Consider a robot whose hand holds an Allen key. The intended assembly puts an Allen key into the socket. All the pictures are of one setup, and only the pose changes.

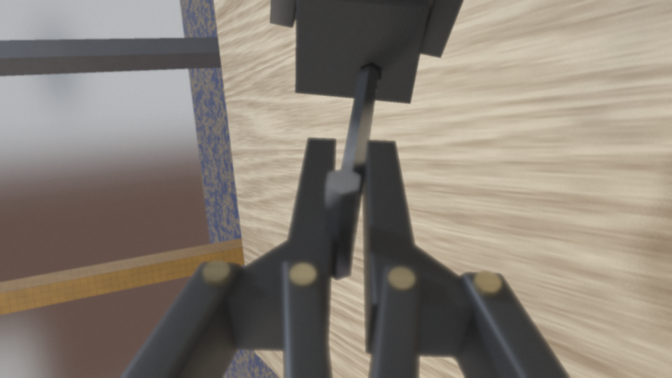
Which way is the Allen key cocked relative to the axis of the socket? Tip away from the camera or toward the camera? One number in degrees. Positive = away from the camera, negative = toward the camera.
-2

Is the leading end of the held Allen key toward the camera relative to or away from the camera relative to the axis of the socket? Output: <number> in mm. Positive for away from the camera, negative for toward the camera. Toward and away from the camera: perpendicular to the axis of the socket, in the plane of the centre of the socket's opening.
-1.1

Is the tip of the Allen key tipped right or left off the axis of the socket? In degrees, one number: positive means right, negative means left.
3

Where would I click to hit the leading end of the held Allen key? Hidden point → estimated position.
(368, 74)

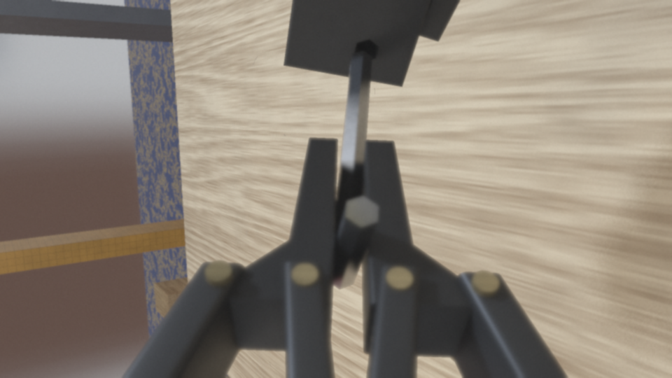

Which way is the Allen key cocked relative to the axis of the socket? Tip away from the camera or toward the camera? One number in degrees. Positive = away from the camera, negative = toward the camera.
-9

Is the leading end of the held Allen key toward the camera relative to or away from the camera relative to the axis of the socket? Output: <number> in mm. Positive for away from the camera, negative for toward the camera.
1.4

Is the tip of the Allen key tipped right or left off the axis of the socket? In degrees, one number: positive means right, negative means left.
3

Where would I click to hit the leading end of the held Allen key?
(361, 58)

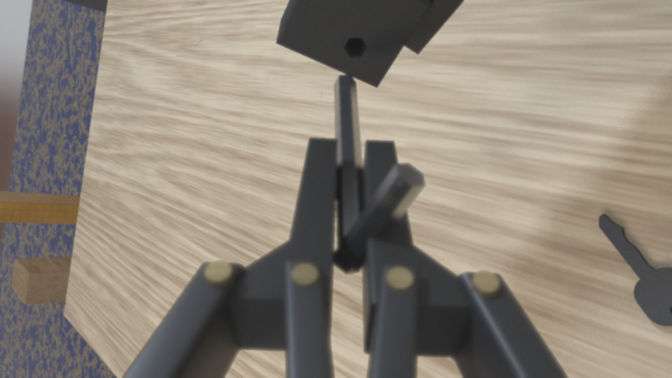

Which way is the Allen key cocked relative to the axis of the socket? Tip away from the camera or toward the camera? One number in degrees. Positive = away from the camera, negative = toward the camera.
1

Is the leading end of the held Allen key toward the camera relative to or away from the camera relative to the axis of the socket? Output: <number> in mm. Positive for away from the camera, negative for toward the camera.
3.3

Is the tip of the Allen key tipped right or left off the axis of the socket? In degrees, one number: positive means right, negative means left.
-2

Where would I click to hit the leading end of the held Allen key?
(345, 82)

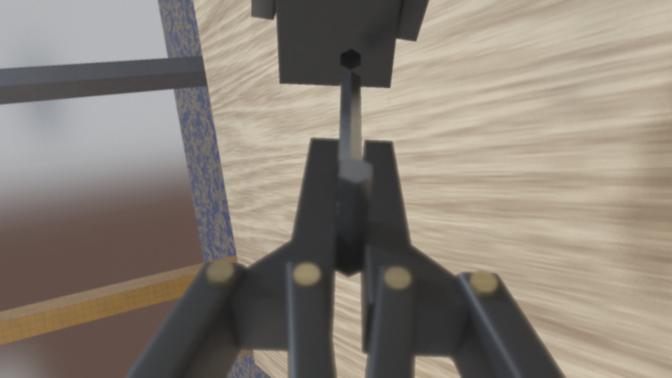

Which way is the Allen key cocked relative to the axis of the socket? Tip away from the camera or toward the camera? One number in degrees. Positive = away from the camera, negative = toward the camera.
0

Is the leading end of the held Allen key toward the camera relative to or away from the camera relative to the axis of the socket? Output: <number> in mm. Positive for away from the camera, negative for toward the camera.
0.0

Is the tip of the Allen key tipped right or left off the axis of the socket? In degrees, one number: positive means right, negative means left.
0

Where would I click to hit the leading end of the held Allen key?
(350, 80)

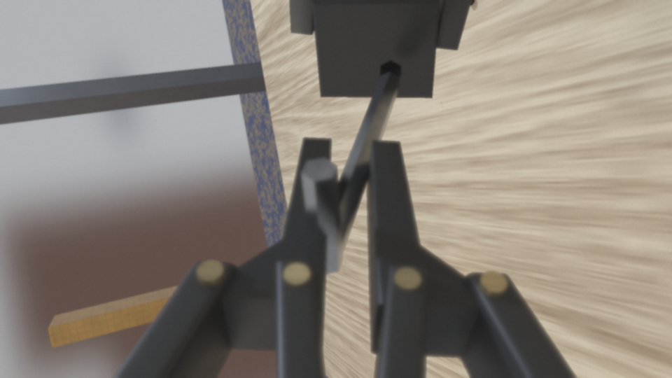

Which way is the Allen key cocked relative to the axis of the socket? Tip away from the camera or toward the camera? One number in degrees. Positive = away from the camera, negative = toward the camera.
0

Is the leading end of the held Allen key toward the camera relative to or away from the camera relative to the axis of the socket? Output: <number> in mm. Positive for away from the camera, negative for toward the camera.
-2.4

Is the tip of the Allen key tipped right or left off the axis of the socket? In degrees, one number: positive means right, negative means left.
10

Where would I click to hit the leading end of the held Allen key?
(390, 81)

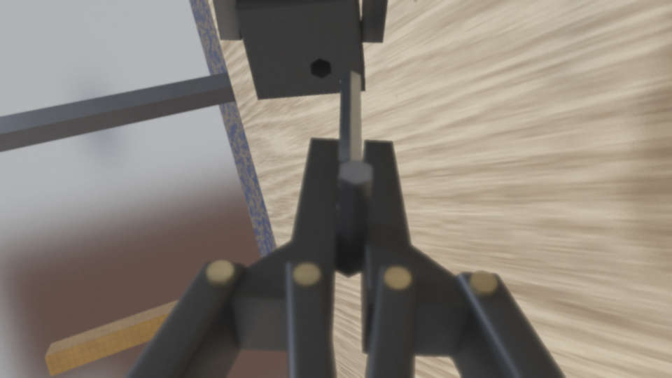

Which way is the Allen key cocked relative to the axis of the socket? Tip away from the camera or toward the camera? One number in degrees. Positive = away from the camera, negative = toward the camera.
0

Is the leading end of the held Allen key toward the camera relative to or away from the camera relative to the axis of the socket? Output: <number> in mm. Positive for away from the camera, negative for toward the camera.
-4.4

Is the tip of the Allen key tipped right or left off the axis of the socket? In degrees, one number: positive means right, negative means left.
0

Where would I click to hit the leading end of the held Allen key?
(350, 79)

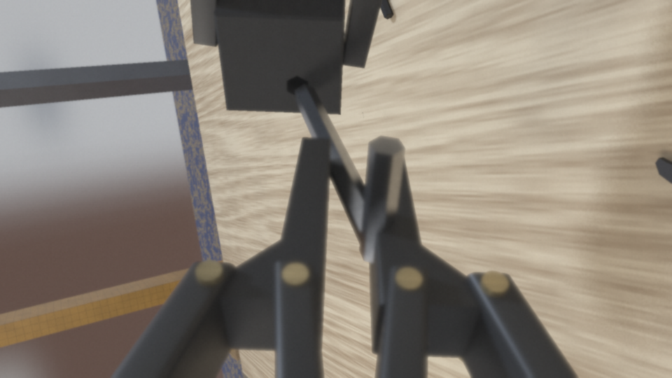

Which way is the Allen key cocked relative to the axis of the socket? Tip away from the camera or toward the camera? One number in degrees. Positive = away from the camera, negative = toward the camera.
8

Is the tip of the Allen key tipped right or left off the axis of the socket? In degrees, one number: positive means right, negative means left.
-16

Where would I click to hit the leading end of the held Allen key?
(304, 93)

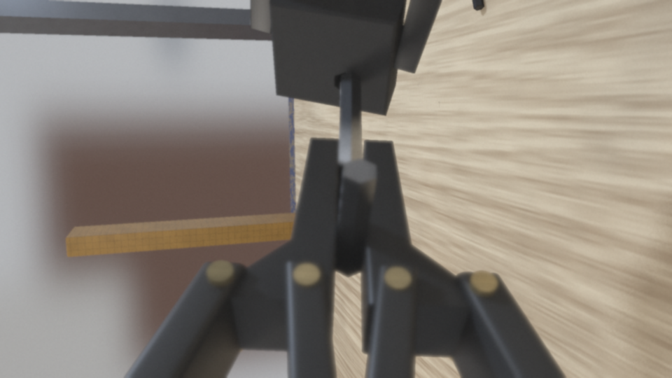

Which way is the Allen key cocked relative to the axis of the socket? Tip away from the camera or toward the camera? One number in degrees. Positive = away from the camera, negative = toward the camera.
8

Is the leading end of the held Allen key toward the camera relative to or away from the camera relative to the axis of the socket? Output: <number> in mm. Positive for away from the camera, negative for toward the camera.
-2.8

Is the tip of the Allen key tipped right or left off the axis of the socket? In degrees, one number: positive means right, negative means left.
-12

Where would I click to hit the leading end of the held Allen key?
(350, 80)
